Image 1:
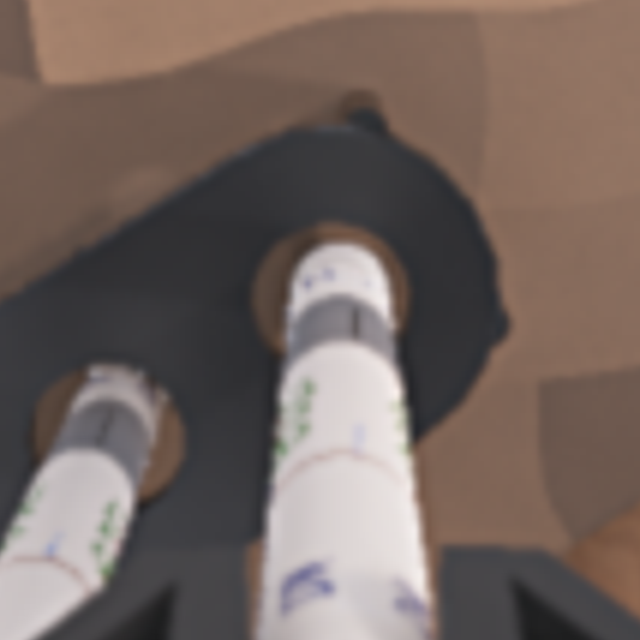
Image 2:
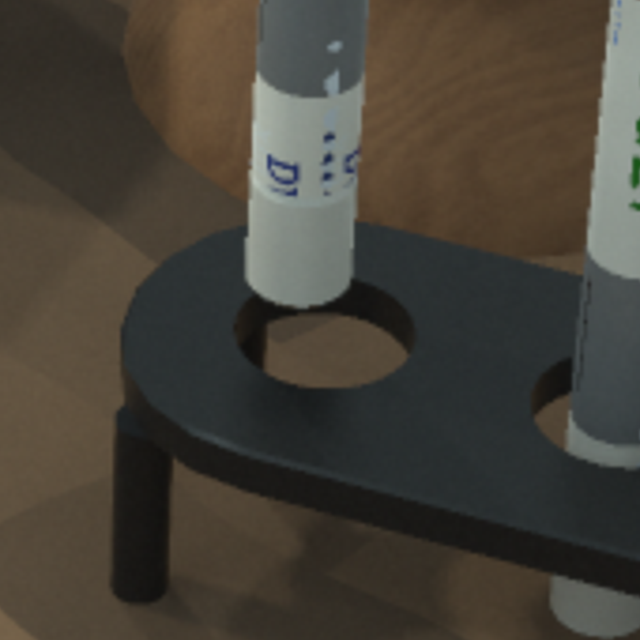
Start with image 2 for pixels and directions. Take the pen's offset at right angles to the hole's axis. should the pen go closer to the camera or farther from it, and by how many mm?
farther from the camera, 1.0 mm

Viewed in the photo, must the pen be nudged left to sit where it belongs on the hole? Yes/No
No

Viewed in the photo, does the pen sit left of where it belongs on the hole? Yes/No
Yes
